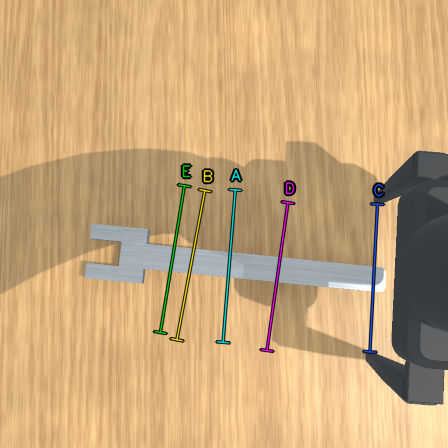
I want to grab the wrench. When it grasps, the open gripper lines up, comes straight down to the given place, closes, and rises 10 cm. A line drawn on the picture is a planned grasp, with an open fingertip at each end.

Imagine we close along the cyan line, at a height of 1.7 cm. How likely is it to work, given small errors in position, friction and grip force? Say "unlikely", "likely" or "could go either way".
unlikely
